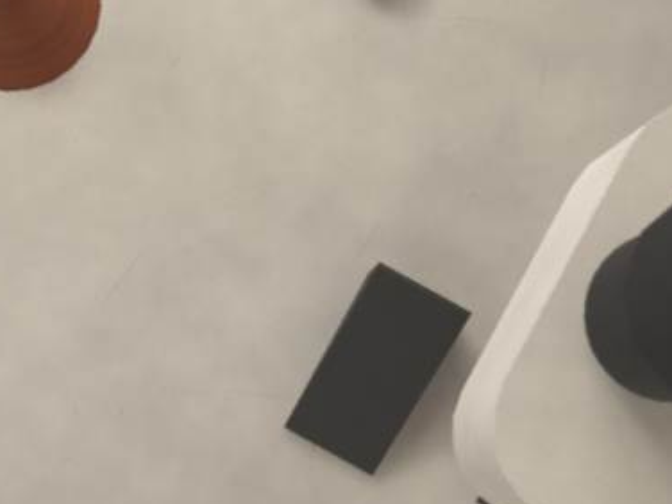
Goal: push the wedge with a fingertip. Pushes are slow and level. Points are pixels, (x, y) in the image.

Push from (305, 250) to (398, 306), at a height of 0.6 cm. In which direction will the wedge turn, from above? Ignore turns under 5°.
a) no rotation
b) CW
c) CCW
b
